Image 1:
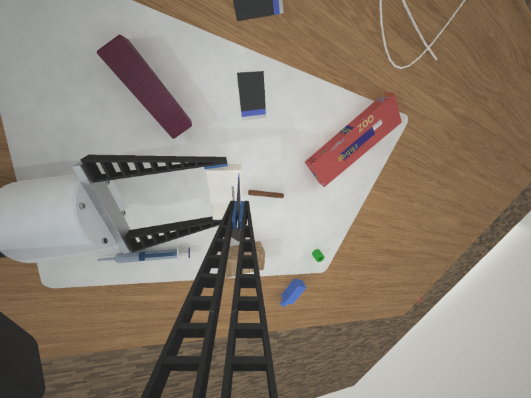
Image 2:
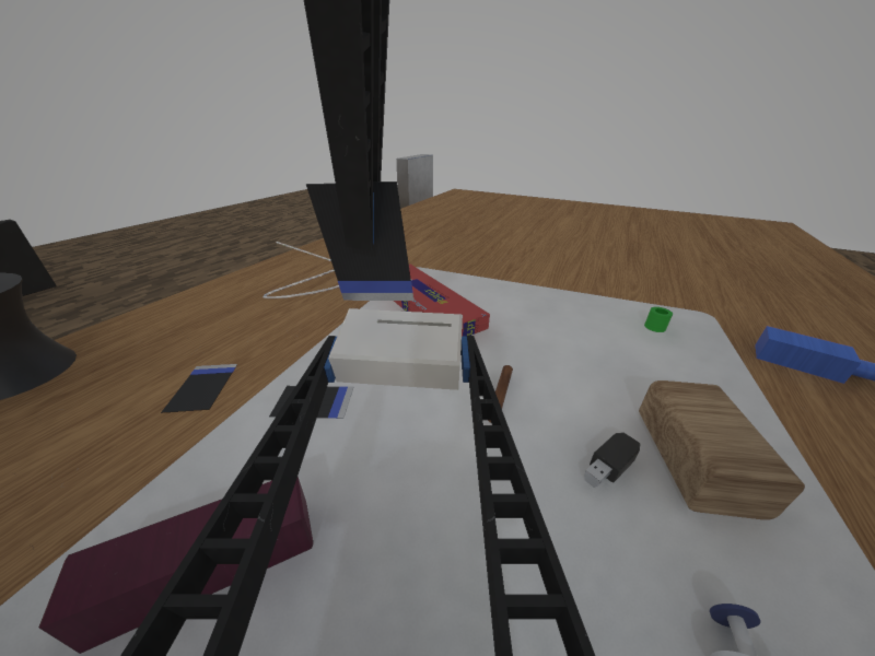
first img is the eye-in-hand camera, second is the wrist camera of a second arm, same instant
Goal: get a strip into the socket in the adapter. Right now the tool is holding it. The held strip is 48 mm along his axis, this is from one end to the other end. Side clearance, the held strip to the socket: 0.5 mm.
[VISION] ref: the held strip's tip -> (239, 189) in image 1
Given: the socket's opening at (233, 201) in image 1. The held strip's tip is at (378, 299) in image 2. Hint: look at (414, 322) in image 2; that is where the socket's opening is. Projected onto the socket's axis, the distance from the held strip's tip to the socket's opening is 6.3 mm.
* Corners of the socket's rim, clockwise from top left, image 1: (231, 186), (233, 186), (235, 215), (233, 215)
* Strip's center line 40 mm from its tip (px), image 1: (238, 214)
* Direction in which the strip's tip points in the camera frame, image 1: [-0.09, -0.46, 0.88]
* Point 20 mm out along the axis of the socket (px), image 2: (411, 283)
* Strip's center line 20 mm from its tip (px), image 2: (368, 258)
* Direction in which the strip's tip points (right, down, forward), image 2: [0.06, 0.71, 0.70]
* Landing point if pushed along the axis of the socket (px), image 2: (380, 311)
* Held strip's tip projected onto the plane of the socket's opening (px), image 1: (239, 186)
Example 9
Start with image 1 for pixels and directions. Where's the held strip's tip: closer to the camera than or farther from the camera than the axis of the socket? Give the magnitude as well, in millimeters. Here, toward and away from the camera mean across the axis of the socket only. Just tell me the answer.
Closer, 15.7 mm
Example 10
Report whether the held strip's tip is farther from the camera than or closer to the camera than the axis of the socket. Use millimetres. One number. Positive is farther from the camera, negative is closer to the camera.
-15.7
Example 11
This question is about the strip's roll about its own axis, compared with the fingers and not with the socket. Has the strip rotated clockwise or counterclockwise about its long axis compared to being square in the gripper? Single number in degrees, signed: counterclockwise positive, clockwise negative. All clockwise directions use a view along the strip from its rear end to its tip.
0.7
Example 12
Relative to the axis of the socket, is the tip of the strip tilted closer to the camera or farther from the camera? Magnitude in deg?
Farther, 2.9°
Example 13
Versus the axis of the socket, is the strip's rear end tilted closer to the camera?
Yes
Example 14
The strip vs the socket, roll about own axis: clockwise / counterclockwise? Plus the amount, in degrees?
0.0°
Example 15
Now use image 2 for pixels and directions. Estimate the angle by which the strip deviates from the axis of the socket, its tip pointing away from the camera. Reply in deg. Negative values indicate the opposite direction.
0.2
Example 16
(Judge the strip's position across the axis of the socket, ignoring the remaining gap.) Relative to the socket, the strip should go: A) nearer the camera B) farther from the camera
A
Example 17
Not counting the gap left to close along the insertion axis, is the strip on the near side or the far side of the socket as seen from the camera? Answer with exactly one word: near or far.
far
